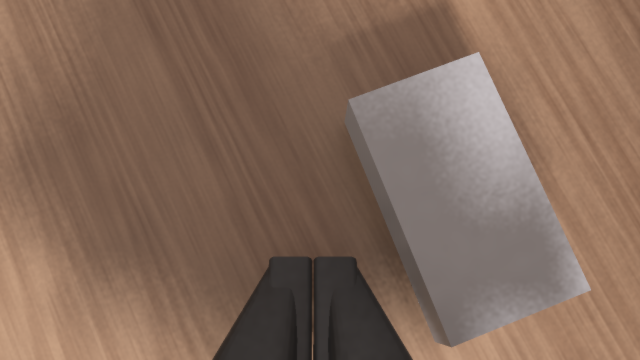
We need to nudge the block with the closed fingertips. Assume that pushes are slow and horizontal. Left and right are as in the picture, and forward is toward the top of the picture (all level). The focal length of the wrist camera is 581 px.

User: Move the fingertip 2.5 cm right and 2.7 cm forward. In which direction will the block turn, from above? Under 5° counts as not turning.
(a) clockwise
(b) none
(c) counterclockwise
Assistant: a

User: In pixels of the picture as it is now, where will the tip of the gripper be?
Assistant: [431, 151]

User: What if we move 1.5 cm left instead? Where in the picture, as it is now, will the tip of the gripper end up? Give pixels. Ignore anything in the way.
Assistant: [238, 279]

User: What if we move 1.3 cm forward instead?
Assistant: [312, 215]
